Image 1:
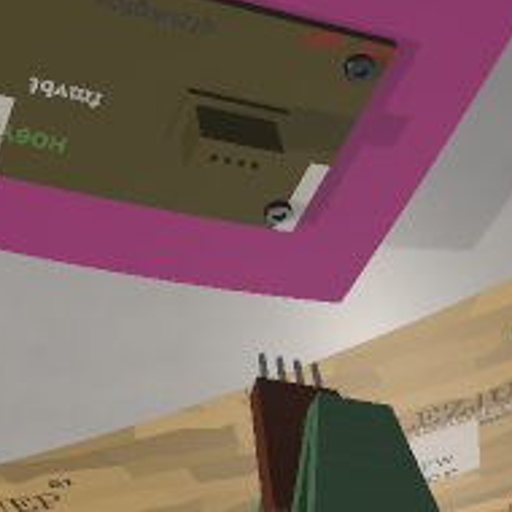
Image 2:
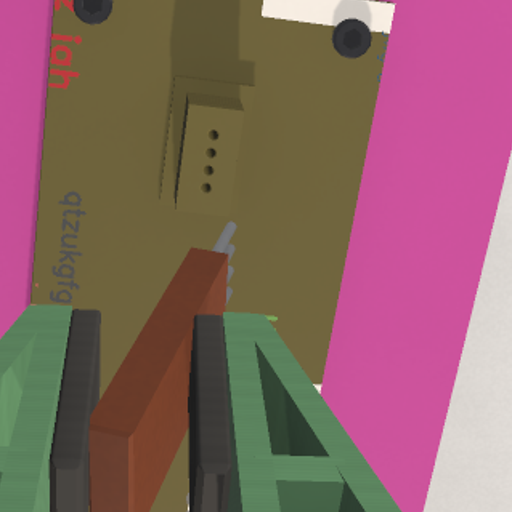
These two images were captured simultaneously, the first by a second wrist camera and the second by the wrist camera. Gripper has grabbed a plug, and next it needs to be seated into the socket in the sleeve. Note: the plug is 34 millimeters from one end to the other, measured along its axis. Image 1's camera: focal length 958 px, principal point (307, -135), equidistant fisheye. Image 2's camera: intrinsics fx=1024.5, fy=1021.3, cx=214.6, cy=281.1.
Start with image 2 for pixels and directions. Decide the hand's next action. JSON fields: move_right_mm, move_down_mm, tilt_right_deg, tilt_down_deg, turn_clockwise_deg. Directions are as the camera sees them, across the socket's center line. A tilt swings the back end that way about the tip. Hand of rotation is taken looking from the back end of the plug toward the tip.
{"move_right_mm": -0.1, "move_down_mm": 0.9, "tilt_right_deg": 18, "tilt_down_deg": -10, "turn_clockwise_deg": 4}
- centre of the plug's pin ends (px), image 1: (288, 360)
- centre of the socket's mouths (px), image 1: (235, 161)
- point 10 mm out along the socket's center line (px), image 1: (244, 202)
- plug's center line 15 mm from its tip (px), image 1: (299, 424)
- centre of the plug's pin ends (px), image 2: (229, 259)
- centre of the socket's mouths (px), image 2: (209, 161)
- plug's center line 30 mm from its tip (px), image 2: (129, 451)
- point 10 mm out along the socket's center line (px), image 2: (212, 181)
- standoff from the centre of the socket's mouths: 42.4 mm
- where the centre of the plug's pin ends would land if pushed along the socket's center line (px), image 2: (210, 155)
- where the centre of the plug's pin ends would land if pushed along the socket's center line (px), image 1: (240, 162)
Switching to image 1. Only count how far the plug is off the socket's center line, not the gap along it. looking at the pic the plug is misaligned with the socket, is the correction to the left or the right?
to the left
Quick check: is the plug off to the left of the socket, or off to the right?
It's off to the right.
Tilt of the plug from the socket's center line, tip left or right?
right
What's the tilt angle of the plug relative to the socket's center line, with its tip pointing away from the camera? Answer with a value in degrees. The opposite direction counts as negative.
21
